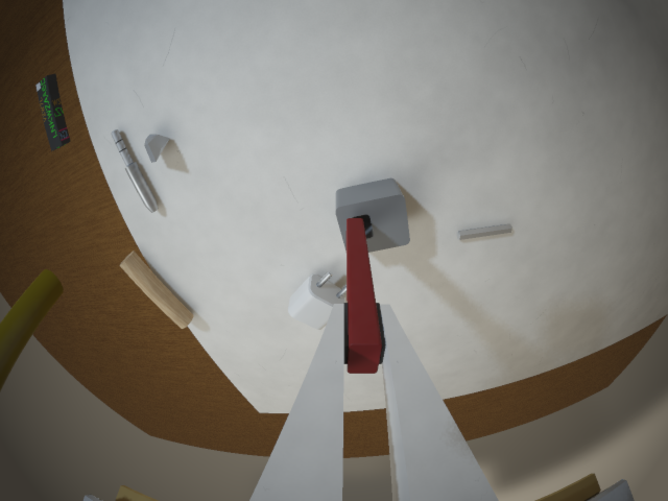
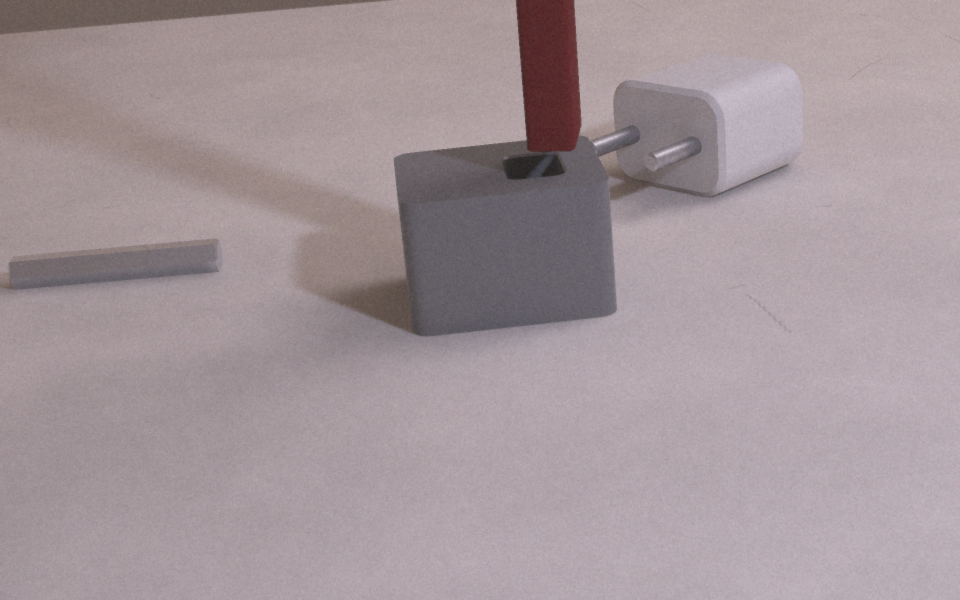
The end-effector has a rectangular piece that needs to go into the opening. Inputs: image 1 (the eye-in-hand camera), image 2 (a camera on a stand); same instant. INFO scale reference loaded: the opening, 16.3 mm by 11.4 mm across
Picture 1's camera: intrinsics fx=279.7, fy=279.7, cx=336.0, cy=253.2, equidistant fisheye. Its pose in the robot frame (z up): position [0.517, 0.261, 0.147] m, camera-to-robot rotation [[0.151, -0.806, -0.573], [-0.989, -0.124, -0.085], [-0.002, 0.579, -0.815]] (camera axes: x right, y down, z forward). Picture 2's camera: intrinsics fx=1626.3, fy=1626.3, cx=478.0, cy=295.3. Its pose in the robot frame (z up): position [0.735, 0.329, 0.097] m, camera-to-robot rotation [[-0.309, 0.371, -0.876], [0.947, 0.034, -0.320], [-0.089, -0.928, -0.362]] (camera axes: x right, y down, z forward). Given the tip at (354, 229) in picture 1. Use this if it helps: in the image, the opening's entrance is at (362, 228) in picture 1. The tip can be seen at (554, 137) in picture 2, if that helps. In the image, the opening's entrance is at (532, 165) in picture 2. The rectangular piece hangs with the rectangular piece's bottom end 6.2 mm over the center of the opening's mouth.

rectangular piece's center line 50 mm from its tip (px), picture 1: (358, 278)
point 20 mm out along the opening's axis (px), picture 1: (365, 246)
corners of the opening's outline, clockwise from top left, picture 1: (350, 218), (369, 214), (374, 237), (355, 241)
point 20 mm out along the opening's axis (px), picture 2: (525, 67)
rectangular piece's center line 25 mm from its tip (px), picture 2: (546, 16)
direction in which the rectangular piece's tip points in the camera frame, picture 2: [0.09, 0.88, 0.47]
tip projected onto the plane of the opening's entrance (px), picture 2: (557, 167)
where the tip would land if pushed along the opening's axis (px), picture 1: (353, 224)
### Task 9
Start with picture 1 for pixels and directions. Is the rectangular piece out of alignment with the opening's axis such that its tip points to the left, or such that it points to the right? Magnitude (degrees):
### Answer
0°
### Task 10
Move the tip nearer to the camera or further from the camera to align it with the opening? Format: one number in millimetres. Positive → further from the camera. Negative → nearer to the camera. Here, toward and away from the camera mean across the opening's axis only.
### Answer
3
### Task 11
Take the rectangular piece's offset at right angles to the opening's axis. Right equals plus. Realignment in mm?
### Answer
5 mm
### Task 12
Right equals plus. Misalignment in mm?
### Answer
-5 mm
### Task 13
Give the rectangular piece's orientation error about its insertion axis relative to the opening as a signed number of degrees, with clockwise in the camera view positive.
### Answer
14°
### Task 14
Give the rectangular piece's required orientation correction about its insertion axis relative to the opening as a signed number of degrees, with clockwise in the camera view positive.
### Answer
-14°
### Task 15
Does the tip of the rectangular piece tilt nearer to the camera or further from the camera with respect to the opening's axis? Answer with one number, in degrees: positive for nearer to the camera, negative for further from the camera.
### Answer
-7
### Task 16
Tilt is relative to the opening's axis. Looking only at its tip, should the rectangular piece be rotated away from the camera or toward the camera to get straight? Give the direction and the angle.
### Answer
Toward the camera, 7°
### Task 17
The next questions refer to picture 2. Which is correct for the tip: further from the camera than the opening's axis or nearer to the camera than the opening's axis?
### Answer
nearer
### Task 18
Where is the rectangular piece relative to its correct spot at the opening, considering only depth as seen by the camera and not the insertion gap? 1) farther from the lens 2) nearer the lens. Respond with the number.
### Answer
2
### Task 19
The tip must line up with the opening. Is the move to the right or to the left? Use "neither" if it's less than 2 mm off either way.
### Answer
left
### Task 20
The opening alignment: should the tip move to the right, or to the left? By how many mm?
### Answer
left, 5 mm
